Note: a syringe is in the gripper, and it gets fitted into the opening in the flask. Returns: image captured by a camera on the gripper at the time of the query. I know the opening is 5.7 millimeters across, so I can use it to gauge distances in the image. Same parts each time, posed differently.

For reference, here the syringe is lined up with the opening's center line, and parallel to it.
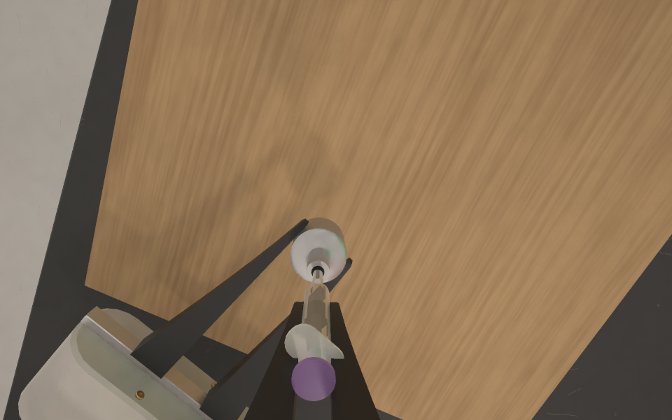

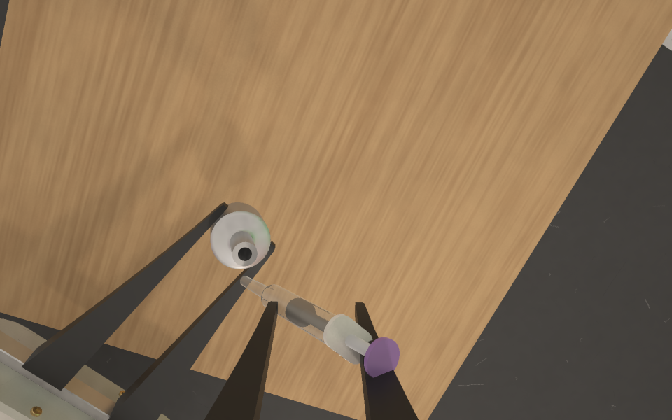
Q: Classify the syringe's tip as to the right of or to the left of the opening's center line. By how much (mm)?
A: 2.8 mm left
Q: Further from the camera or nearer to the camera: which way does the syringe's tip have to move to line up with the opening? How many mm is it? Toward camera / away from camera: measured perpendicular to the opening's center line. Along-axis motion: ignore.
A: 10.5 mm nearer
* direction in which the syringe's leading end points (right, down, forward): [-0.56, -0.12, 0.82]

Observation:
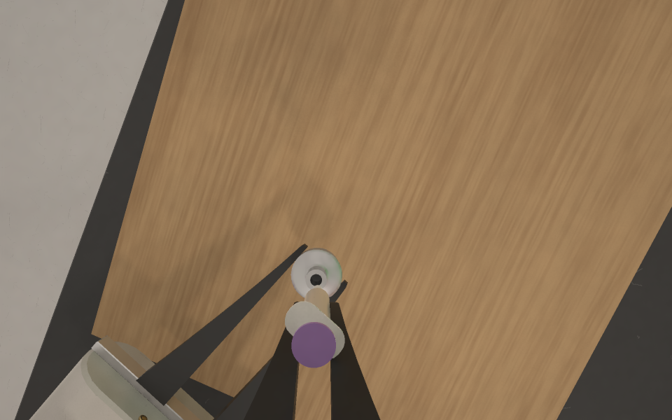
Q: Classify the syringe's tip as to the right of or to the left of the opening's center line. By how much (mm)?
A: 1.0 mm right
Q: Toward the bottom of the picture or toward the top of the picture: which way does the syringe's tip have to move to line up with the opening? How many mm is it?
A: 1.5 mm up
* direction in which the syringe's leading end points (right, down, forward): [-0.03, 0.01, 1.00]

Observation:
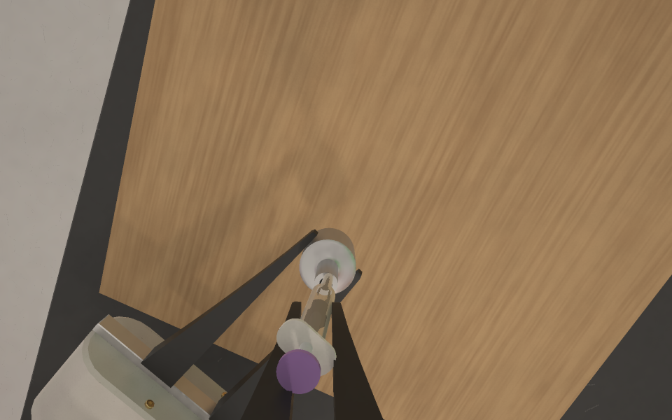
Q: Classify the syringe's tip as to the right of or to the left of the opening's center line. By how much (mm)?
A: 0.9 mm right
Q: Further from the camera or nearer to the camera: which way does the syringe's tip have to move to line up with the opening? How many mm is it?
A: 3.1 mm further
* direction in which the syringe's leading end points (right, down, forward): [0.07, -0.13, 0.99]

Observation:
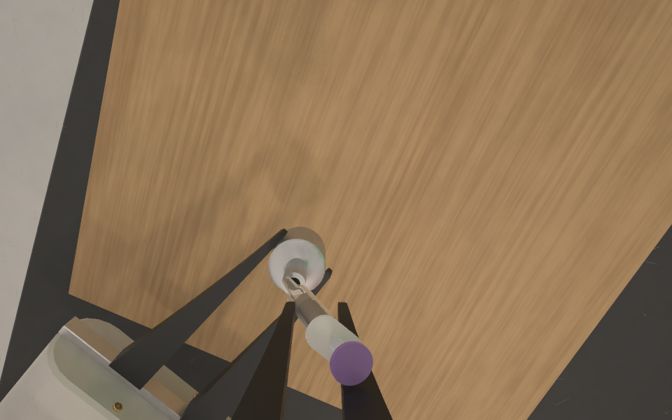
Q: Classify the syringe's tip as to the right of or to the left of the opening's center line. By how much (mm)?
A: 3.1 mm left
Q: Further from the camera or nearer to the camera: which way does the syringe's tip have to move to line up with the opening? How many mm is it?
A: 1.0 mm further
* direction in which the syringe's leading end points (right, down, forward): [-0.28, -0.10, 0.96]

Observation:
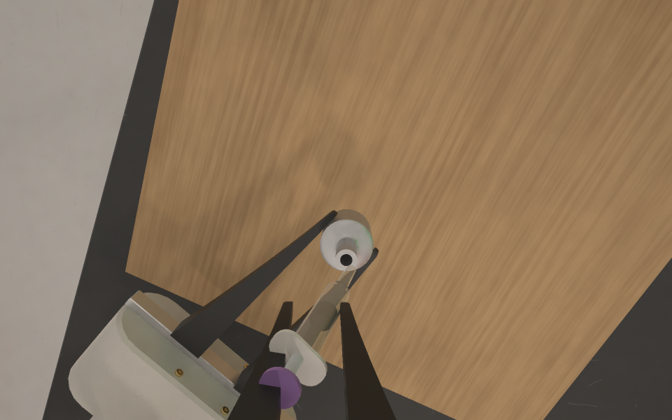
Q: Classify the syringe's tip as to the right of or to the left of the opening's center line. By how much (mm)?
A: 2.2 mm right
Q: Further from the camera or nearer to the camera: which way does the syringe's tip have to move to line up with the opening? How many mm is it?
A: 1.2 mm further
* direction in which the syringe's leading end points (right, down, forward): [0.23, -0.23, 0.95]

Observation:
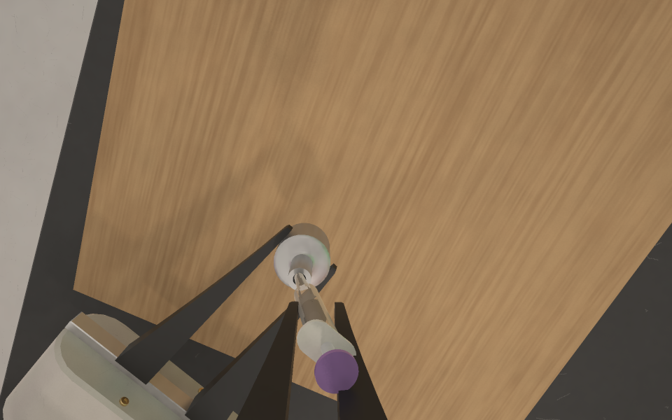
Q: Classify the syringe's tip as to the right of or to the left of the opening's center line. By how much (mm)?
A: 0.3 mm left
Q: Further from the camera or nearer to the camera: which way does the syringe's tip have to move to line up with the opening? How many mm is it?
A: 1.5 mm further
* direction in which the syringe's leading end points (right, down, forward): [-0.18, -0.13, 0.97]

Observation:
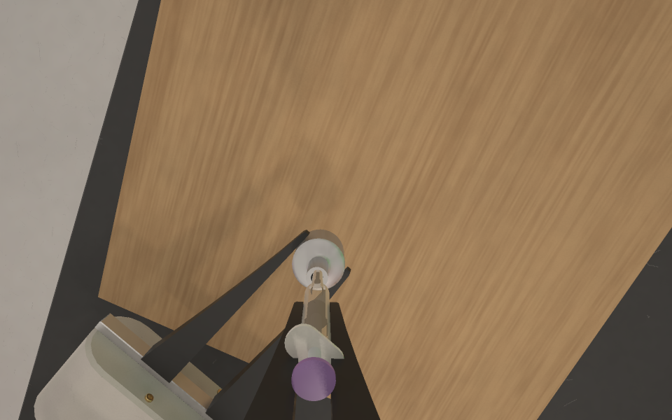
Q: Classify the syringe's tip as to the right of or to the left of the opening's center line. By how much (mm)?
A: 1.0 mm right
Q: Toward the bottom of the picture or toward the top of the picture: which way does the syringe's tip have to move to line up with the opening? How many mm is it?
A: 6.2 mm down
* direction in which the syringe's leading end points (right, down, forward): [-0.02, -0.17, 0.99]
